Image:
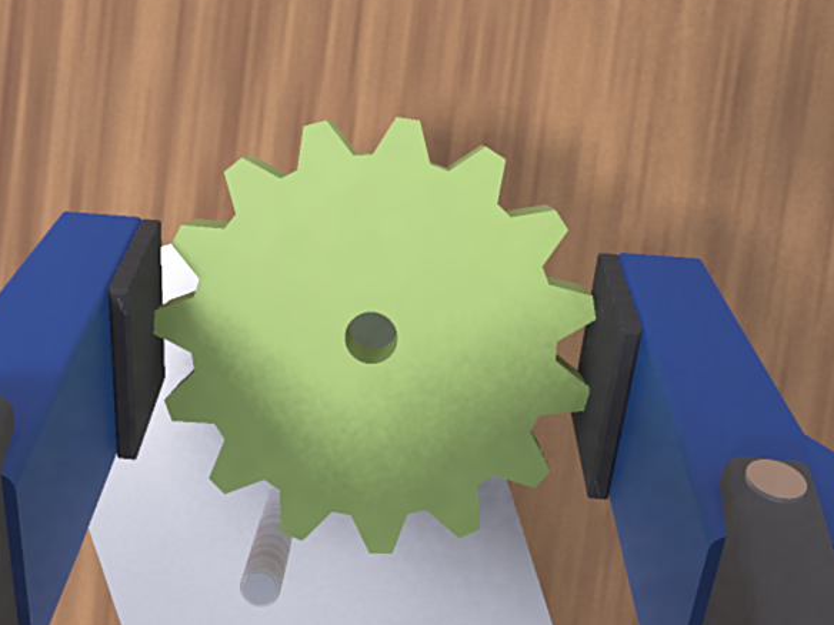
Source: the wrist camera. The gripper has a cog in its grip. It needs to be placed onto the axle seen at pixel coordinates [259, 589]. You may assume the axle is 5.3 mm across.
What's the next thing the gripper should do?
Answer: Shift the cog 7 mm to the left and 37 mm further from the camera. Then push it straight on.
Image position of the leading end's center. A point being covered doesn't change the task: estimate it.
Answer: (373, 324)
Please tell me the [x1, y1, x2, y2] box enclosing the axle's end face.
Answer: [243, 573, 276, 604]
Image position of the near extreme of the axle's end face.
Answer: (263, 573)
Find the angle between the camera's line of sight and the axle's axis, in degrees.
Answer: 25
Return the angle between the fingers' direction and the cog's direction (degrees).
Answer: 22
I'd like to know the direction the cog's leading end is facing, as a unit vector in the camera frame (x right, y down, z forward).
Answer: [0.08, -0.07, 0.99]
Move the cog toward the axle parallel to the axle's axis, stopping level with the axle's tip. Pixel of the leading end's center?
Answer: (374, 320)
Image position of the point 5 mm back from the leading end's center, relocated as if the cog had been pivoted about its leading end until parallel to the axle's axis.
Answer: (373, 332)
